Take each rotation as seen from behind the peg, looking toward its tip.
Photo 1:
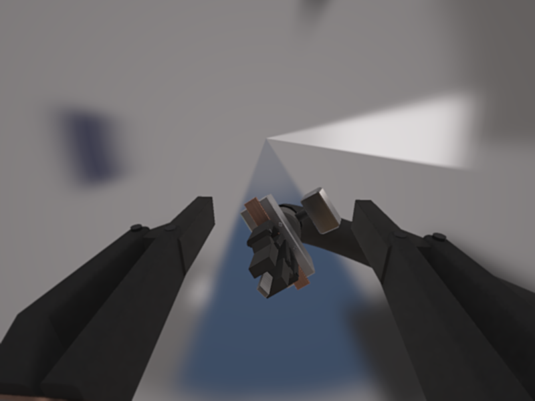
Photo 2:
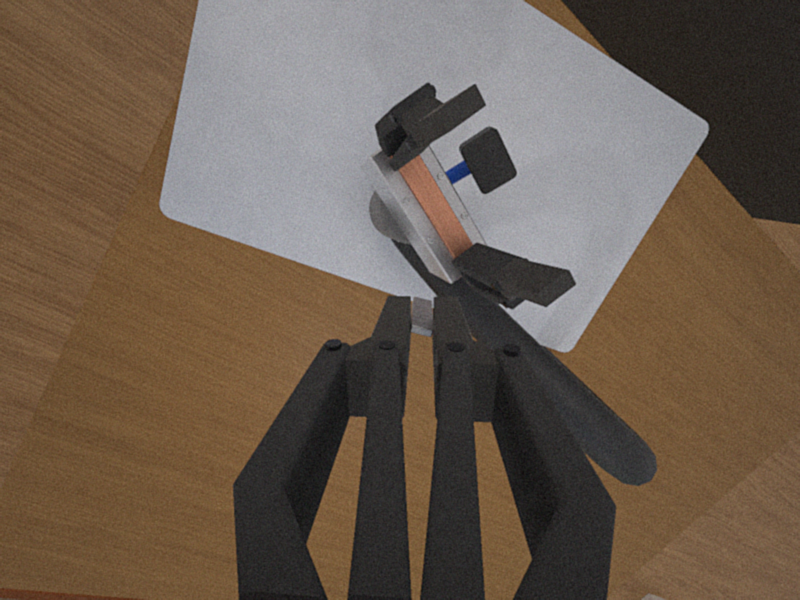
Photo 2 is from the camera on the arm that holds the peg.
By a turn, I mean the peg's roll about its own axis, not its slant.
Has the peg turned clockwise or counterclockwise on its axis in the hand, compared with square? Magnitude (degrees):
Clockwise, 14°
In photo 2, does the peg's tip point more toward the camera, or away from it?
Away
